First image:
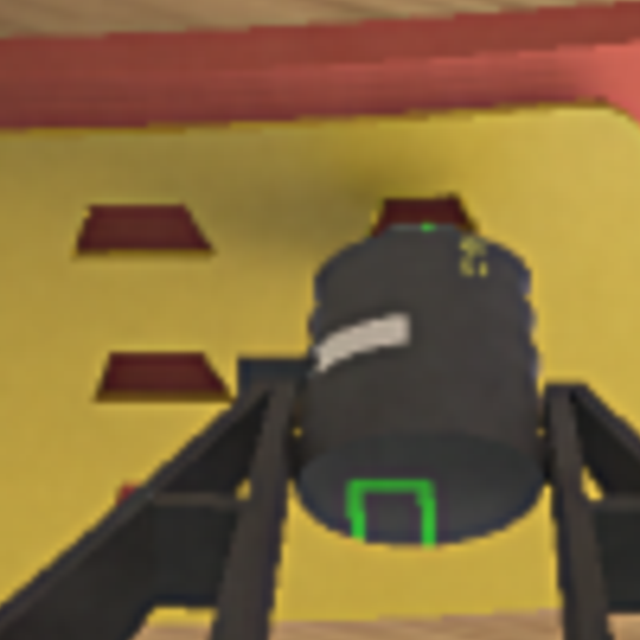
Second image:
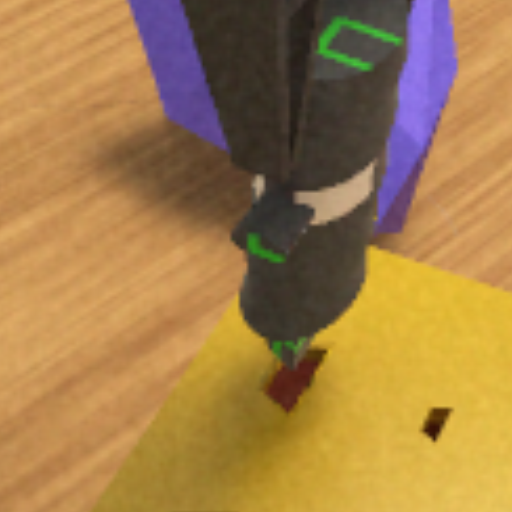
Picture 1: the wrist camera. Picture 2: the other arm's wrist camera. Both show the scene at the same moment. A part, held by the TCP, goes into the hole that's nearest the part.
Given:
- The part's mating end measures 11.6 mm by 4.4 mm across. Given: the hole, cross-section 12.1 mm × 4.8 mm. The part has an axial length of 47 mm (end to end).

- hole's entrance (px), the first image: (422, 219)
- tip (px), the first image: (422, 238)
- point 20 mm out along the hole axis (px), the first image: (420, 298)
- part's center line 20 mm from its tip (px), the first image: (421, 330)
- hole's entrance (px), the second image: (292, 371)
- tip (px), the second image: (295, 342)
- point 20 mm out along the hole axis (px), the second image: (303, 253)
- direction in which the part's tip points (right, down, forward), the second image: [-0.13, 0.73, 0.67]
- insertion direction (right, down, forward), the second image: [-0.09, 0.75, 0.66]
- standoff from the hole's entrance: 5.2 mm
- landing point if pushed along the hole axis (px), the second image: (292, 371)
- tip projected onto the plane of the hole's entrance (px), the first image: (422, 219)

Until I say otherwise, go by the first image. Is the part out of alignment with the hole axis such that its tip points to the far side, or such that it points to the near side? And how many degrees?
near side, 3 degrees

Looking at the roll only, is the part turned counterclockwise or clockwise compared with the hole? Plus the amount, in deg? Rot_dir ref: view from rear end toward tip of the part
clockwise, 2 degrees

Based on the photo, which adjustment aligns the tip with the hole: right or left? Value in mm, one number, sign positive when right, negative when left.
0.0

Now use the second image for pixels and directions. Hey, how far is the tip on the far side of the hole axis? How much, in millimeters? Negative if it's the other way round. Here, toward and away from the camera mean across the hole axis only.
0.0
